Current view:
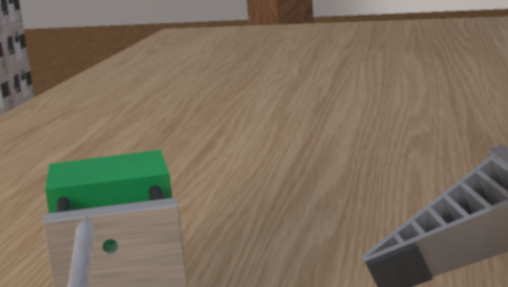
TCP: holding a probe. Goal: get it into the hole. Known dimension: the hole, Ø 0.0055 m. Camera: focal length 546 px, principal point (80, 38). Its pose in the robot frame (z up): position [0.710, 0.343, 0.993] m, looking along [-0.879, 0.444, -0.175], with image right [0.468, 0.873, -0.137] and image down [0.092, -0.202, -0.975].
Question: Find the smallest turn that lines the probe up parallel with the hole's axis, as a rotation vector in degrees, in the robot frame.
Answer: [0, -1, 4]
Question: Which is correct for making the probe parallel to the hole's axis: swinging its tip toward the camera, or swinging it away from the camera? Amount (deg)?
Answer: away, 1°
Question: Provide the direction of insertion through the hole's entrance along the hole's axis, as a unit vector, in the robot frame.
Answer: [-0.88, 0.48, 0.00]
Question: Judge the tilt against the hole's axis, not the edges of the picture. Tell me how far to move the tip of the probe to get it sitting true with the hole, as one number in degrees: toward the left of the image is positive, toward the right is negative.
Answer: 4°
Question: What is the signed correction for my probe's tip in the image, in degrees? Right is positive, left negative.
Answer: -4°
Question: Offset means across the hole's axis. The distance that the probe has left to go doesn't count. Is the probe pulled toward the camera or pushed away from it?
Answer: pulled
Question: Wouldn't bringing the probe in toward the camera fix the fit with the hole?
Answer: No
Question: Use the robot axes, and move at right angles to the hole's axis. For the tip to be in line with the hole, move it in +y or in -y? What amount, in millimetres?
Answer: +y, 3.1 mm
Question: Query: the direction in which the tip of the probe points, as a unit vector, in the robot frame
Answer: [-0.84, 0.54, 0.01]
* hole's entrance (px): (110, 246)
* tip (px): (86, 216)
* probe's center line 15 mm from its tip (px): (82, 251)
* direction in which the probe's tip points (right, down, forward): [0.07, -0.20, 0.98]
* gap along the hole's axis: 43.1 mm
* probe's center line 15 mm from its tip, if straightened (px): (87, 249)
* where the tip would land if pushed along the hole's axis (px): (86, 151)
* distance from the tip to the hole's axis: 35.2 mm
